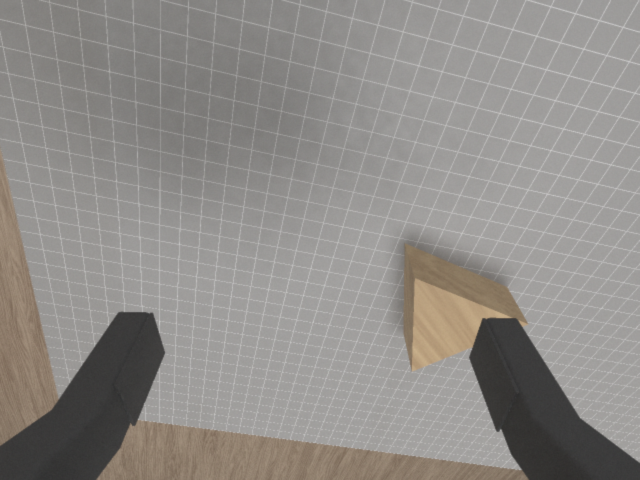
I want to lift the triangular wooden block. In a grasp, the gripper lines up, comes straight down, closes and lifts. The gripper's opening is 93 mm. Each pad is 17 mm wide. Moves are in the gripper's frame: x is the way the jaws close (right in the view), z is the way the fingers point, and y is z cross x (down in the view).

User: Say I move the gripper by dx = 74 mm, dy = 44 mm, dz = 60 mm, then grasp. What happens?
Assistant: It's held firmly, and lifts cleanly.
